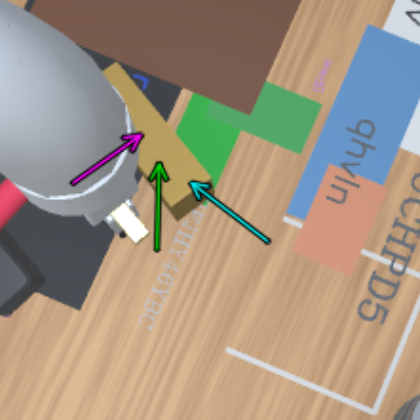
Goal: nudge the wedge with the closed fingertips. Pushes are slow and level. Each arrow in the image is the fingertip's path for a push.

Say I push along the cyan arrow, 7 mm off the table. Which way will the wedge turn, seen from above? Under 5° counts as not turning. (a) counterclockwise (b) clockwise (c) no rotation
c
